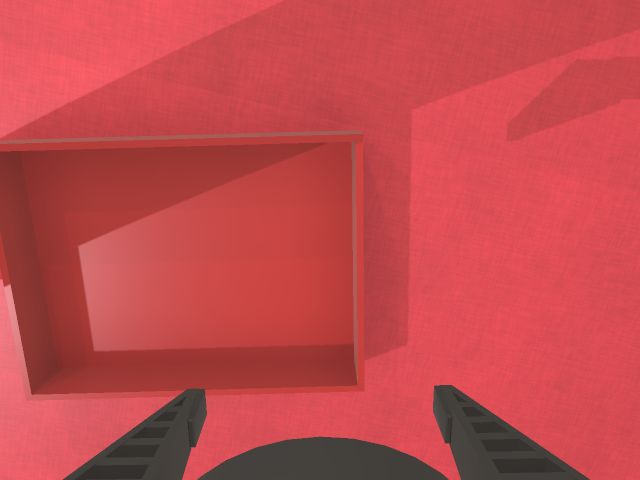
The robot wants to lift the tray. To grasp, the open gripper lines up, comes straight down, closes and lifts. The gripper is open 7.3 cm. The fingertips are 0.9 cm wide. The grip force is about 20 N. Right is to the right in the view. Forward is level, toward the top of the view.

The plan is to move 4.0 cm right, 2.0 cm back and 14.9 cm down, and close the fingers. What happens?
It's held firmly, and lifts cleanly.

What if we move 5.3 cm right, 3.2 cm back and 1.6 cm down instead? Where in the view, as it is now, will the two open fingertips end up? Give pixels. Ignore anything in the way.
[363, 453] and [561, 450]

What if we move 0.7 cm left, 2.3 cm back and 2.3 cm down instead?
[202, 420] and [396, 417]
